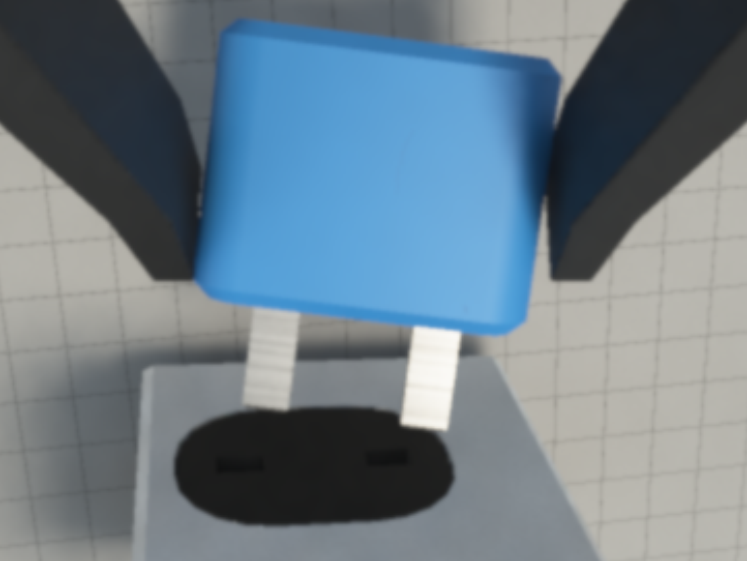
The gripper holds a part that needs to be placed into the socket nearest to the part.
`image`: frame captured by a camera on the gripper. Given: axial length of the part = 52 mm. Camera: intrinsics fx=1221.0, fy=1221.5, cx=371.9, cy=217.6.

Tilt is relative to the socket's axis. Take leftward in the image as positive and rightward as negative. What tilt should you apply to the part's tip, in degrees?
-5°
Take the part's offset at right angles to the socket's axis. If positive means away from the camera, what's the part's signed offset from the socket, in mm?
-6.4 mm
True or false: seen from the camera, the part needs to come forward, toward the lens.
False
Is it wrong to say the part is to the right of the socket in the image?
No
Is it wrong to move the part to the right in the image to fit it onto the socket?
Yes
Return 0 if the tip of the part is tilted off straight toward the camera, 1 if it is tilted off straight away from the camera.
0
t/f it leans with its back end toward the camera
false
